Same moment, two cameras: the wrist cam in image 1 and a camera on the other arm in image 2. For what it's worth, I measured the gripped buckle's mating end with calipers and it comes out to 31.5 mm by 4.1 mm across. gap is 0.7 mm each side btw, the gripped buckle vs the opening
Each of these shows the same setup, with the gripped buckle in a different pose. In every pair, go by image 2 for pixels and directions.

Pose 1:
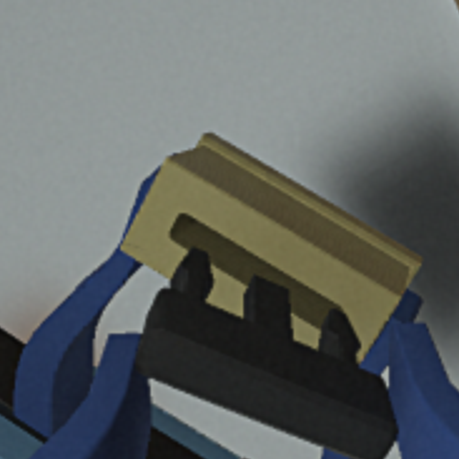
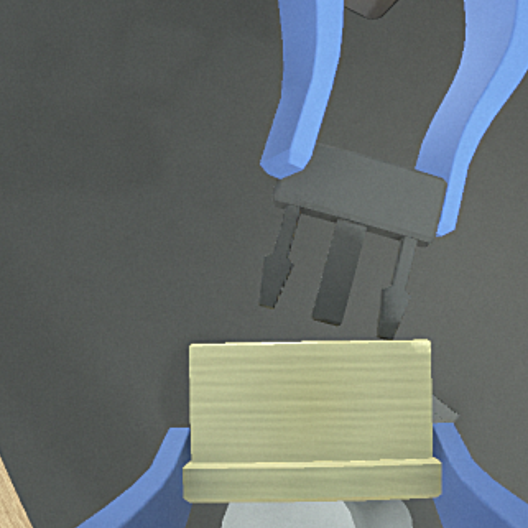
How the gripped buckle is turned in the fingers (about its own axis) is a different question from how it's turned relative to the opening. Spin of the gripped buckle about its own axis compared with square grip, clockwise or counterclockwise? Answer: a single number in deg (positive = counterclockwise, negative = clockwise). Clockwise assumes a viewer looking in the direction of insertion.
-27

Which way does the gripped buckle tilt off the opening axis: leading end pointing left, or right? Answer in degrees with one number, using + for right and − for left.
-16

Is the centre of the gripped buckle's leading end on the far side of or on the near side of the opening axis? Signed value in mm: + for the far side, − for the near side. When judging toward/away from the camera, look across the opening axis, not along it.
0.0

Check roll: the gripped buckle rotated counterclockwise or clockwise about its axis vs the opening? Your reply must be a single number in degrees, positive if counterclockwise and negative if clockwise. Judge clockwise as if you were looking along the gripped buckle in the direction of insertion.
2
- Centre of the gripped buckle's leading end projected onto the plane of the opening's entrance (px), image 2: [326, 345]

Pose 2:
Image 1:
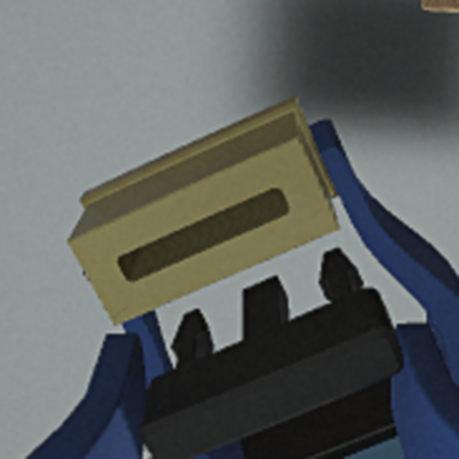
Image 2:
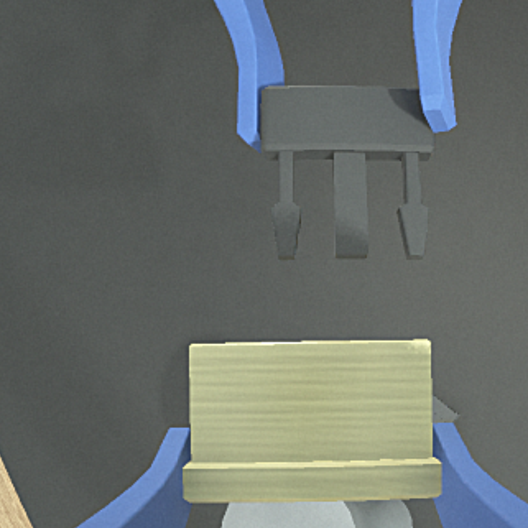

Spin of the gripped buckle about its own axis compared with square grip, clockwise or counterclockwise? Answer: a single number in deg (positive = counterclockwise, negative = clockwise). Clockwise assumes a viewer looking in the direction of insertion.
23

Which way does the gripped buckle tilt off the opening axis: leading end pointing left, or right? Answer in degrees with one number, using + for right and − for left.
0

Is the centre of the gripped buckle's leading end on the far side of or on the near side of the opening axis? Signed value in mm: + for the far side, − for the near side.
-7.8

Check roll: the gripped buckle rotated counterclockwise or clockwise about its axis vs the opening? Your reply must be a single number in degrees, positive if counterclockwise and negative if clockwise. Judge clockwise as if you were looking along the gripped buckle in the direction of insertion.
0
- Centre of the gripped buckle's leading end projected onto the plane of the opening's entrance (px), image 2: [353, 341]

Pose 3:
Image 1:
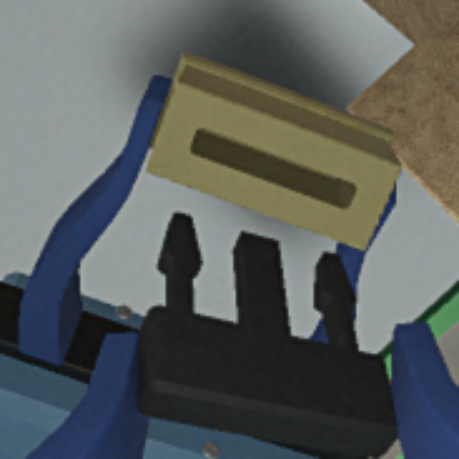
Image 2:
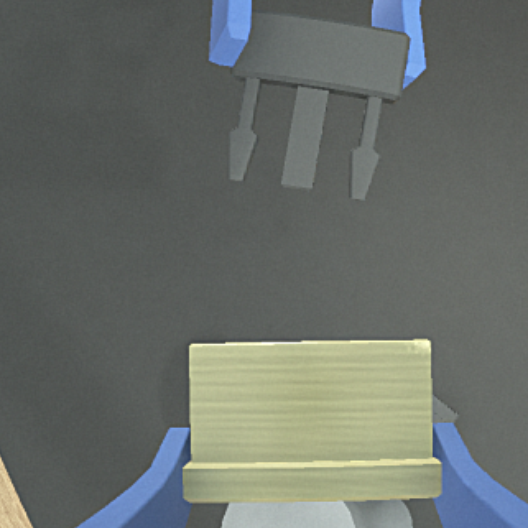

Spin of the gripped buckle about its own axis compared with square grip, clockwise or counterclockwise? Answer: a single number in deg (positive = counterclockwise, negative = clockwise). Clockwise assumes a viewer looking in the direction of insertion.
-24

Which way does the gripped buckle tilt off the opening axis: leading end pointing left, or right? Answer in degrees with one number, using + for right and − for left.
-10

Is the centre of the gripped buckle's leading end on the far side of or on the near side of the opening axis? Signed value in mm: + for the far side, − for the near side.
-4.5

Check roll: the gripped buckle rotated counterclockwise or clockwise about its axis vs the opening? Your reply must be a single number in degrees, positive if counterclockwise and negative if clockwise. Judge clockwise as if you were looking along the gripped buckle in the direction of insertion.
0
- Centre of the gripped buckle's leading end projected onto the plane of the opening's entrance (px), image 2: [298, 343]

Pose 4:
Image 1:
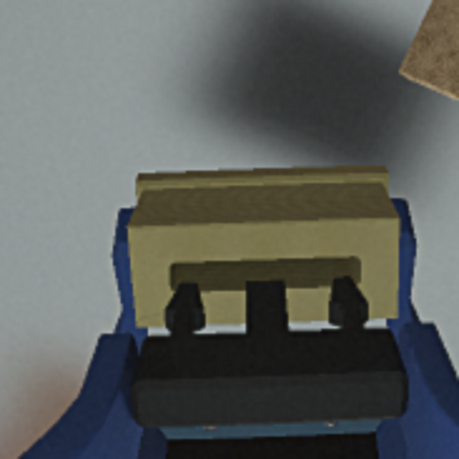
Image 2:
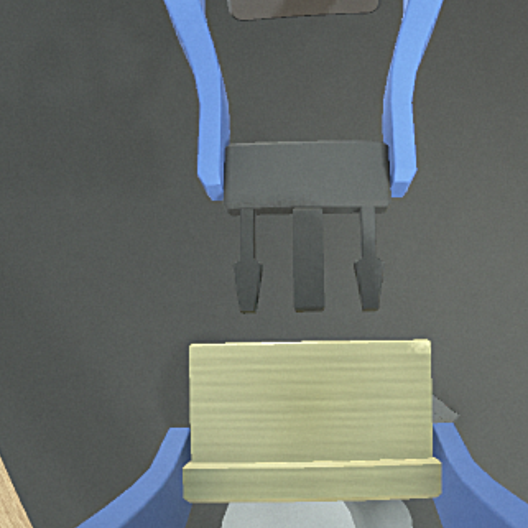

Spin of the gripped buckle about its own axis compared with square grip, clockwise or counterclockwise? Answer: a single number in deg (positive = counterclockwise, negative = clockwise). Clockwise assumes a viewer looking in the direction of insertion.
0

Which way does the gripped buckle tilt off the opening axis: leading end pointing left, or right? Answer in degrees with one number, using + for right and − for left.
0

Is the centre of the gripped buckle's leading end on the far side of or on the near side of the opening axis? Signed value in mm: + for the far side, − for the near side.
0.0

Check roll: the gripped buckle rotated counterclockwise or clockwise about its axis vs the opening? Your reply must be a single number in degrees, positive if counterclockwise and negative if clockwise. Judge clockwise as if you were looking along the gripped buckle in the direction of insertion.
0
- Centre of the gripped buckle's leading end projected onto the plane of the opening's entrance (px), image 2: [309, 345]

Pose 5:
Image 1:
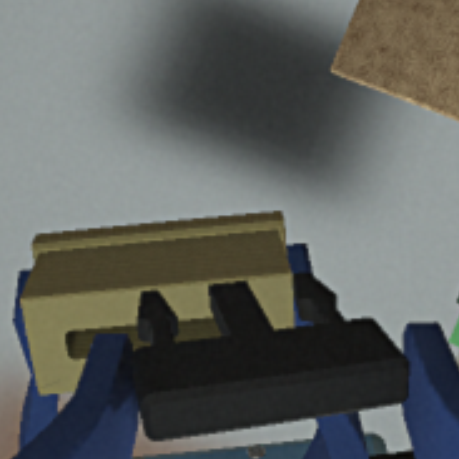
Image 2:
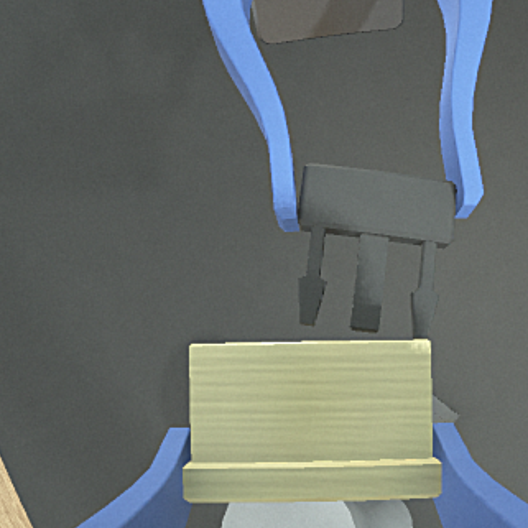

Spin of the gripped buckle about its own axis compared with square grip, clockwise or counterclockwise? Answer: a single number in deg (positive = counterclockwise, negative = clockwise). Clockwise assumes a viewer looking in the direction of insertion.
0

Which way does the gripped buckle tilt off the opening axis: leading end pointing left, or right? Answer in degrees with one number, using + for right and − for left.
-8

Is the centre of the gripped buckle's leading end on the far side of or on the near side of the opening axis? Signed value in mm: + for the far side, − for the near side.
9.1

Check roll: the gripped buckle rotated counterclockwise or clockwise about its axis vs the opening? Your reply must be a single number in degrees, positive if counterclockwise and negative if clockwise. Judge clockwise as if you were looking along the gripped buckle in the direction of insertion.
-2
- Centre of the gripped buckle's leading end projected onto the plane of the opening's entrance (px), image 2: [364, 347]
